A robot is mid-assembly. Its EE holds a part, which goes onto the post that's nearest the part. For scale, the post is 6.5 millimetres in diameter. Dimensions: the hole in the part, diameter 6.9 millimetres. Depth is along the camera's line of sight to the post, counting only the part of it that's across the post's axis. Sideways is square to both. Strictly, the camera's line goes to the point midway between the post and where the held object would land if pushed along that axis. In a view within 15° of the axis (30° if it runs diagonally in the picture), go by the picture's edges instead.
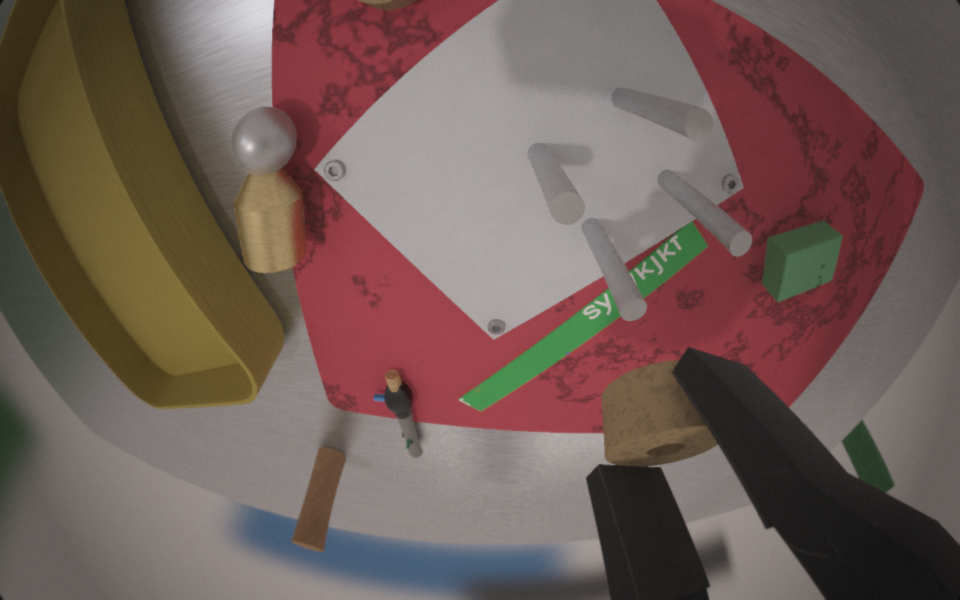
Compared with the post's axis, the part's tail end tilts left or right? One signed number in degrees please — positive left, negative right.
+10

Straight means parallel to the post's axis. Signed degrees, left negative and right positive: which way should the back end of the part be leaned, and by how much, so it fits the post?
+10°

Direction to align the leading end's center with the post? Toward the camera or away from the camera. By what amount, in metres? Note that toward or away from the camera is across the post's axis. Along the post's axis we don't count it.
0.0010 m toward

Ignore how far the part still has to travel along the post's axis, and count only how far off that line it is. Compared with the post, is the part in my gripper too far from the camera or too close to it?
It's too far from the camera.

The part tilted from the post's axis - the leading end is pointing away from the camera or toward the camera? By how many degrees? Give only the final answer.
7° toward

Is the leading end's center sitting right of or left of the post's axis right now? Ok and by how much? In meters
0.0020 m left

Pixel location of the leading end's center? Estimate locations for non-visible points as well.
(657, 390)

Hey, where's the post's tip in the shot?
(633, 310)

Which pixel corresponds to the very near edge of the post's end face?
(629, 300)

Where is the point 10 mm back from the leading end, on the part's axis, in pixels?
(664, 440)

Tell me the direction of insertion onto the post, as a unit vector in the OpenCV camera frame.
[0.03, -0.61, 0.79]

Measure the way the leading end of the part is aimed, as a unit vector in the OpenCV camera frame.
[0.10, -0.75, 0.65]

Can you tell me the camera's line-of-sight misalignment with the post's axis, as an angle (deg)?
45

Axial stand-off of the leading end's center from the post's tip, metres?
0.0213 m

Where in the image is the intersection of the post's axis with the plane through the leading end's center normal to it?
(665, 383)

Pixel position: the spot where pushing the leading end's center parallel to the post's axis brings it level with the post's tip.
(627, 316)
